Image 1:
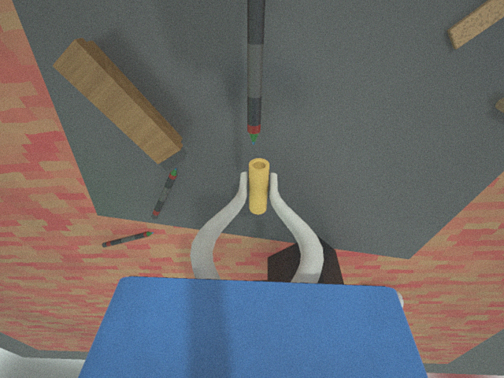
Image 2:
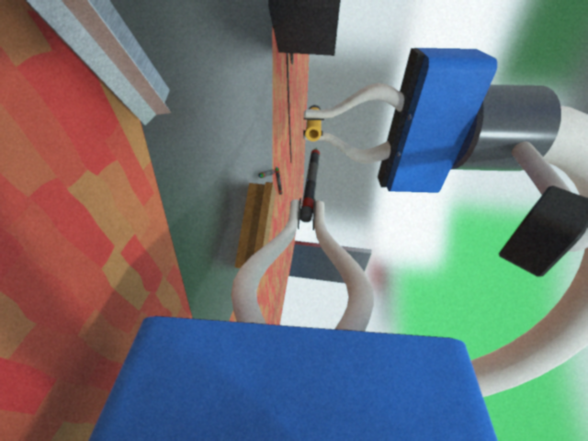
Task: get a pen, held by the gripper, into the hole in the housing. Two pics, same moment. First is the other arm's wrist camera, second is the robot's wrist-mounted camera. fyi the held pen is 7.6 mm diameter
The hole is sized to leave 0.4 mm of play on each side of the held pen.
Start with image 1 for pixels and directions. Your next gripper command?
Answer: Tilt the pen's back end 3° closer to the camera, pivoting on its leading end. Shift the pen 3.8 mm right and 3.0 mm farther from the camera. Then guide it straight in.
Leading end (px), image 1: (253, 144)
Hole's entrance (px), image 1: (259, 164)
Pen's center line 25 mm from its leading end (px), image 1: (254, 104)
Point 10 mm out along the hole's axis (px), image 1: (259, 152)
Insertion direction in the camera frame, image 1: [0.00, 0.71, 0.70]
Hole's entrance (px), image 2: (313, 134)
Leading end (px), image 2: (316, 148)
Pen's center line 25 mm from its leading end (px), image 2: (313, 163)
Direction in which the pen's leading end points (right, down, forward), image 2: [0.13, -0.67, 0.73]
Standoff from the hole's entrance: 17.7 mm
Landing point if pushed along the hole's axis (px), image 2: (316, 138)
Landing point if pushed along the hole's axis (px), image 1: (253, 167)
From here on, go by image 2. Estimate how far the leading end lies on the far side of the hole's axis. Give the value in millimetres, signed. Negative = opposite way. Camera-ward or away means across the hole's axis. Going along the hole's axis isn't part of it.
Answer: 3.8
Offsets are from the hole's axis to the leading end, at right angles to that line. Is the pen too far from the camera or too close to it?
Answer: Too far from the camera, by 3.8 mm.
